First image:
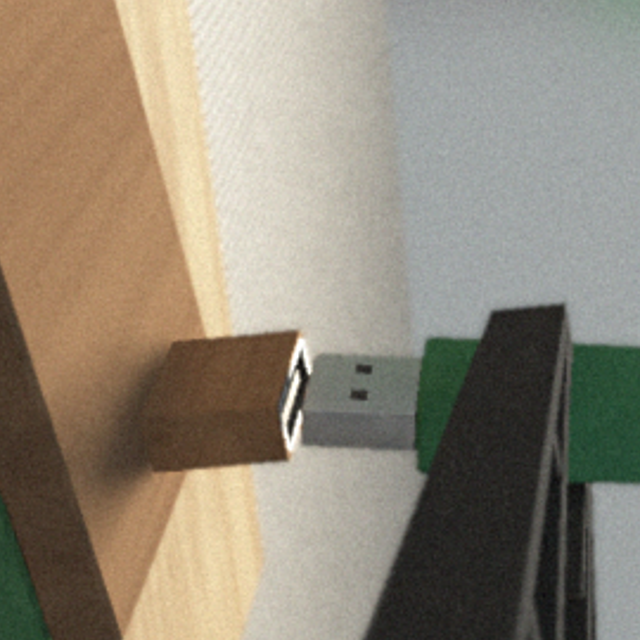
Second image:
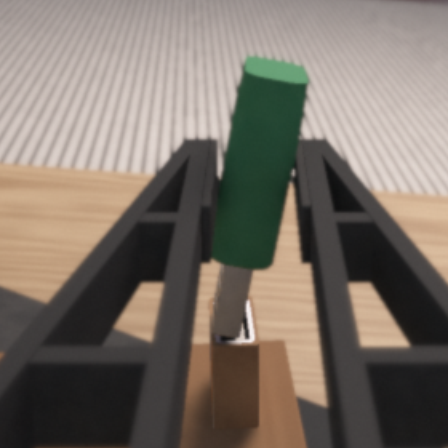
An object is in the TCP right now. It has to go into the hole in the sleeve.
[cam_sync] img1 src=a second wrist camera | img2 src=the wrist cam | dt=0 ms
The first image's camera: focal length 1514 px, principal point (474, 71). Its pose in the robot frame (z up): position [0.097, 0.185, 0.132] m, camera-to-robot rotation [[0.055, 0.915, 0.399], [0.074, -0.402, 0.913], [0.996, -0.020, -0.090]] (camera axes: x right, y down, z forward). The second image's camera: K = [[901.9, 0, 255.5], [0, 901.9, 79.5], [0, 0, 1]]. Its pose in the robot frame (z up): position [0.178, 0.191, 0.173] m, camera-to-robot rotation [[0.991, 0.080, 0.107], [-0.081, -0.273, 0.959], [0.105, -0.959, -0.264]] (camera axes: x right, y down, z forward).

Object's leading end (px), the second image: (226, 318)
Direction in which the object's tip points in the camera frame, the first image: [-1.00, -0.04, 0.01]
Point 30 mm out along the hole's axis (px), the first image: (569, 368)
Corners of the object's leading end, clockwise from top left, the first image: (314, 351), (314, 387), (300, 447), (300, 409)
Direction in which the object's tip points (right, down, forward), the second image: [-0.19, 0.96, 0.21]
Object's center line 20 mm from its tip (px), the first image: (495, 406)
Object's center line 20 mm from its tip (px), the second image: (249, 199)
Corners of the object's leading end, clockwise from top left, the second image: (213, 298), (240, 303), (239, 339), (210, 334)
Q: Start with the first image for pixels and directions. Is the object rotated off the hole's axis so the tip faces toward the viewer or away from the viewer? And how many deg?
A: Toward, 8°
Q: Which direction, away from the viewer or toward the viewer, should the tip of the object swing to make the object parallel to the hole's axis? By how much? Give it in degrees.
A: Away, 8°
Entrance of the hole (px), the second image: (233, 320)
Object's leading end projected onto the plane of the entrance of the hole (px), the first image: (288, 399)
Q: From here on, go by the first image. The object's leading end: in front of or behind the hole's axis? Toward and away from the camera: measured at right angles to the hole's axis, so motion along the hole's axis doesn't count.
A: In front
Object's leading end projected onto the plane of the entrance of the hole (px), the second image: (226, 330)
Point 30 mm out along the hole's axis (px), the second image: (231, 144)
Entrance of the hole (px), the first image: (295, 393)
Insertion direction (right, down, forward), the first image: [-0.98, 0.12, 0.13]
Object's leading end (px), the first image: (307, 398)
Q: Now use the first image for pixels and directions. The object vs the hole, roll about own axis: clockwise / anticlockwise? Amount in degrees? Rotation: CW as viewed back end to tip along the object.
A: Clockwise, 5°
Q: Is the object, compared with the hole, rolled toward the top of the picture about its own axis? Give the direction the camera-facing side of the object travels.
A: Yes
